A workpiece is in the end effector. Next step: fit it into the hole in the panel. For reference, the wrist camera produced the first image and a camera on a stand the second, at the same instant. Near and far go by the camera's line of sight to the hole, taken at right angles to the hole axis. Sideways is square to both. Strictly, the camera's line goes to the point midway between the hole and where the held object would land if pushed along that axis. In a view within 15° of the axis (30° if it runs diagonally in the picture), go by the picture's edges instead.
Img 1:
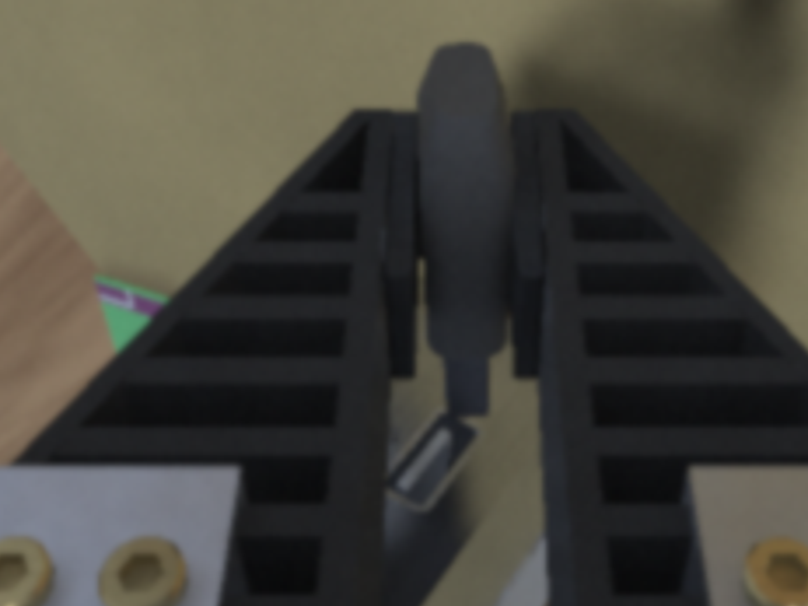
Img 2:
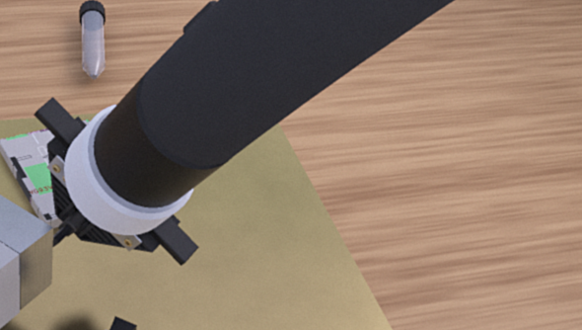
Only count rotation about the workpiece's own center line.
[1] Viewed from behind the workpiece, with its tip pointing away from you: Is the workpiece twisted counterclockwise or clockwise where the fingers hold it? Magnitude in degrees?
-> 3° counterclockwise
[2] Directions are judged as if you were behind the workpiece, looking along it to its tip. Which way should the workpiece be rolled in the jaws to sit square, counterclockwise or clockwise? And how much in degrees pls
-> 3° clockwise
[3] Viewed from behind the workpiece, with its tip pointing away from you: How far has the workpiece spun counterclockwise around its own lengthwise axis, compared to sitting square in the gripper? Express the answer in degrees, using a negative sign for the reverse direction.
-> 3
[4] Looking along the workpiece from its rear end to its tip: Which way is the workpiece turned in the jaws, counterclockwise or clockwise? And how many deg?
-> 3° counterclockwise
